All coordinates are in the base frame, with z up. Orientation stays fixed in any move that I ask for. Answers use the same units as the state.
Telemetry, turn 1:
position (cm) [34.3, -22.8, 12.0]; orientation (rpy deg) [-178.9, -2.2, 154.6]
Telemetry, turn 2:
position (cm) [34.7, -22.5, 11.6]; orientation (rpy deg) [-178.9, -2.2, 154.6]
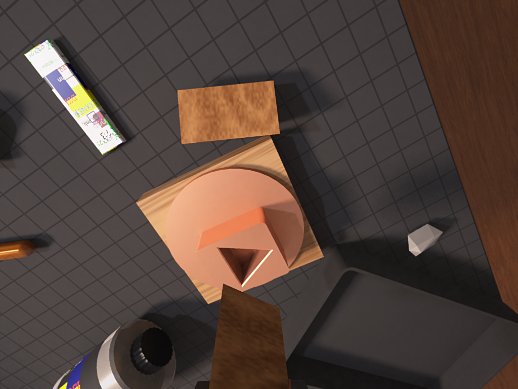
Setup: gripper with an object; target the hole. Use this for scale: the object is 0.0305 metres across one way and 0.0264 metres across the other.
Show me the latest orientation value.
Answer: [-178.9, -2.2, 154.6]
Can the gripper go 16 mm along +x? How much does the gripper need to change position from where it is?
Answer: [1.6, 0.0, 0.0]
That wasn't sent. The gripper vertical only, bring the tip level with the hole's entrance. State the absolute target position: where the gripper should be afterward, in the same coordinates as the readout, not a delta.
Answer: [34.7, -22.5, 7.8]
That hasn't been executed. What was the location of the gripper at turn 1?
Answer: [34.3, -22.8, 12.0]
